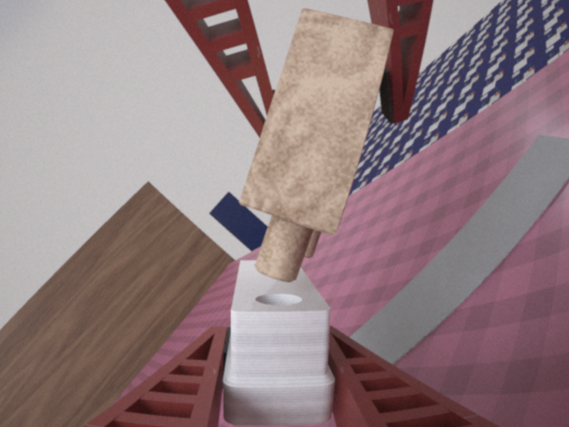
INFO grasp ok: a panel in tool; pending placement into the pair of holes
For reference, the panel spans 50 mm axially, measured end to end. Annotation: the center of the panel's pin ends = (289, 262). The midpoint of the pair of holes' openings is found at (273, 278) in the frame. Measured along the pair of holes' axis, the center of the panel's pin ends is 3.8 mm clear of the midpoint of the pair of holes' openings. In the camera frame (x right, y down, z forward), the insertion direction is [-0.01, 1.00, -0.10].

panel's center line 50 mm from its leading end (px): (348, 74)

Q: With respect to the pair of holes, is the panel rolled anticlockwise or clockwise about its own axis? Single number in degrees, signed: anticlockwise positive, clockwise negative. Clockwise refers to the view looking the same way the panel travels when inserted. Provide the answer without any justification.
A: -14

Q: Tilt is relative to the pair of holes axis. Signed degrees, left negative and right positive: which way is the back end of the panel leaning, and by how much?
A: +18°
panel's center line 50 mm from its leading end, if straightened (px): (288, 66)

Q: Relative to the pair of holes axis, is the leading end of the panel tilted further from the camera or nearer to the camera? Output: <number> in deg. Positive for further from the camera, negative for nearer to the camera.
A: 1

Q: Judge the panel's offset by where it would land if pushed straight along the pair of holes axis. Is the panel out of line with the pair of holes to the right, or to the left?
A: right

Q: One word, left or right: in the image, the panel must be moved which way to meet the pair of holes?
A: left
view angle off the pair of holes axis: 79°

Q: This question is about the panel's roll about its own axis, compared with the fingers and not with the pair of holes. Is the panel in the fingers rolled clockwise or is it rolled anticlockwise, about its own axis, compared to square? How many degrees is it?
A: clockwise, 9°

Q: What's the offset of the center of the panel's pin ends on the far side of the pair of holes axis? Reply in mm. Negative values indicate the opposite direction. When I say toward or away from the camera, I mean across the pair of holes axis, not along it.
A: 1.6

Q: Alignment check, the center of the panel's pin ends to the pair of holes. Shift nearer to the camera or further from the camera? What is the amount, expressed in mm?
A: nearer, 1.6 mm
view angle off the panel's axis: 81°
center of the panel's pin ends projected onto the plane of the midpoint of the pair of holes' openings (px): (288, 277)
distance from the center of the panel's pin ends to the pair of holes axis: 4.2 mm
